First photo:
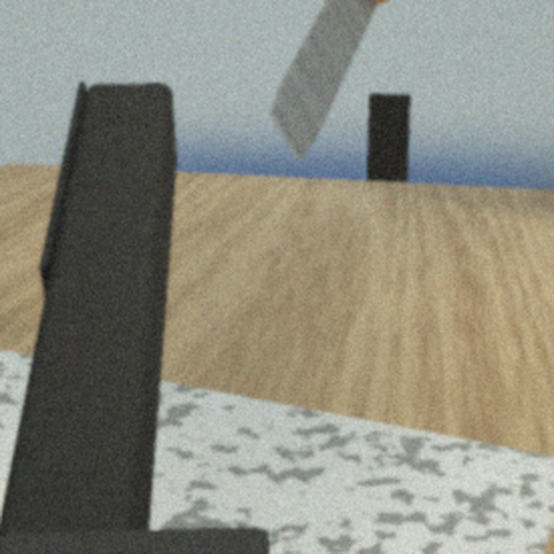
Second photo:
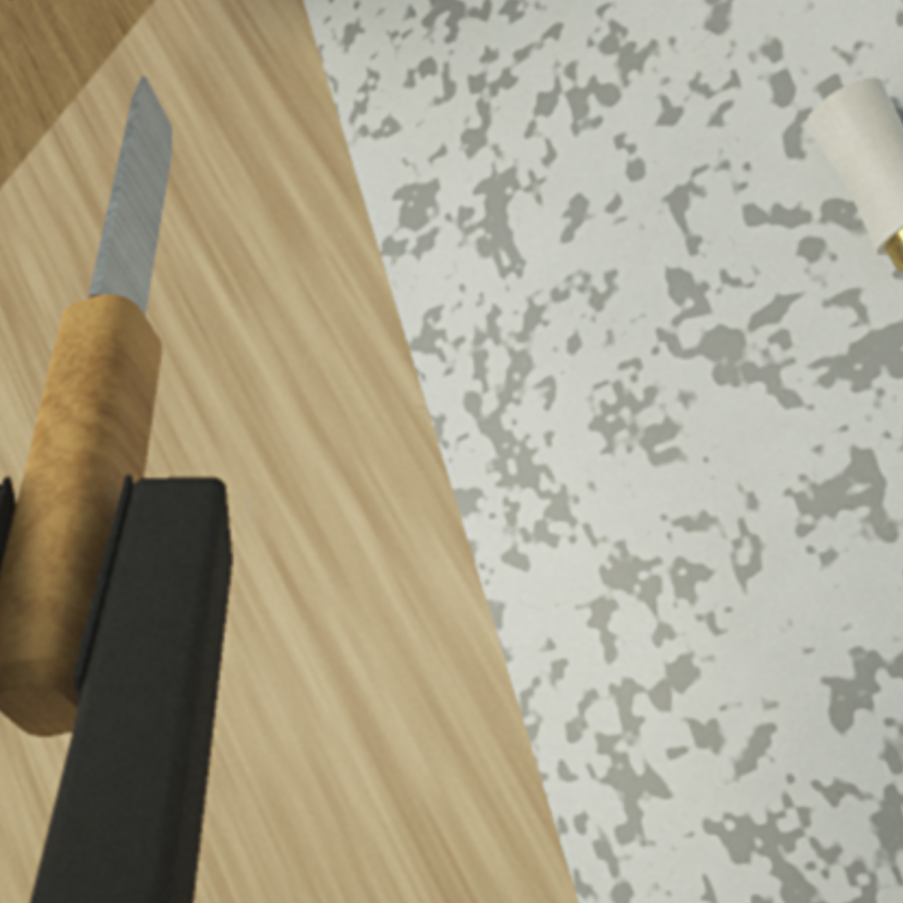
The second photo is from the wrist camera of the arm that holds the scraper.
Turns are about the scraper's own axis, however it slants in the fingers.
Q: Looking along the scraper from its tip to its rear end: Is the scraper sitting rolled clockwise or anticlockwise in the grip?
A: Clockwise
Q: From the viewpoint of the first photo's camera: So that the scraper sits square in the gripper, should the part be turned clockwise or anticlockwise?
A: Anticlockwise
